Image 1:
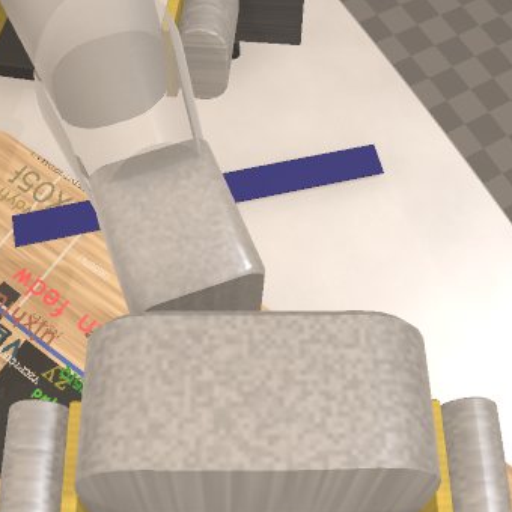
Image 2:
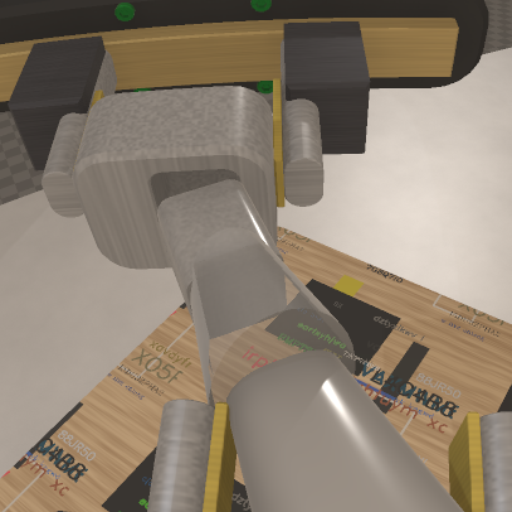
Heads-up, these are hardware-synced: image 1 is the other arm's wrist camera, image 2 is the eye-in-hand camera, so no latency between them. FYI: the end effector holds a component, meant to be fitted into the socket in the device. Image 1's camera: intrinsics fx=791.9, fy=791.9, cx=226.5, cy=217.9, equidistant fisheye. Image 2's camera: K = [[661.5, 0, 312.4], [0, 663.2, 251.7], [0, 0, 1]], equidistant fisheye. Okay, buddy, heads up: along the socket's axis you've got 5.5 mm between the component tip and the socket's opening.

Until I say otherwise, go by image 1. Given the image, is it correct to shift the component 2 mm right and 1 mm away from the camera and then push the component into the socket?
No. Tilt the component's rear end 20.8° right and 4.7° away from the camera, pivoting on its leading end. Then make that move, and slide it straight in.
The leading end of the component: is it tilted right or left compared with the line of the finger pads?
Right
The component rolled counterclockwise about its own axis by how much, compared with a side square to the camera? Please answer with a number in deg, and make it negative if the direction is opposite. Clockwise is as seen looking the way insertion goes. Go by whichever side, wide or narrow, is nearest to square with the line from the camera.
7.8
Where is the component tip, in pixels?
(203, 317)
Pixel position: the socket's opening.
(216, 361)
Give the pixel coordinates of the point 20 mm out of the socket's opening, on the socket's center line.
(217, 226)
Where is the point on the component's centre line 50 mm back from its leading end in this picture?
(95, 40)
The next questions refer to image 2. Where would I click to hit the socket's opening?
(197, 202)
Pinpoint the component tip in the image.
(203, 219)
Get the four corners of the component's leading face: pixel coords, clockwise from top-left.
(155, 201), (239, 176), (246, 236), (170, 261)
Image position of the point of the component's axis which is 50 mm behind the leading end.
(310, 448)
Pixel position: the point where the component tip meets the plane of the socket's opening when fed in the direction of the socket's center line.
(205, 198)
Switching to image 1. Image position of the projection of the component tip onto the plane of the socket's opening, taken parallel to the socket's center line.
(202, 356)
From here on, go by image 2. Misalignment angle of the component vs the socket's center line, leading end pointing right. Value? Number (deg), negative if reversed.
-19.4
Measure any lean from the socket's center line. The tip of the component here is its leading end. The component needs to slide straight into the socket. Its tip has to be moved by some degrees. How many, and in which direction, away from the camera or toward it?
9.1 degrees, toward the camera.
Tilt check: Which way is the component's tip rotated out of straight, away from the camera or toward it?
The tip is rotated 9.1° away from the camera.
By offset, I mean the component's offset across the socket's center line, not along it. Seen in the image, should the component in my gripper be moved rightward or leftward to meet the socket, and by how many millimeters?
Leftward, 1 mm
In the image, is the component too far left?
No
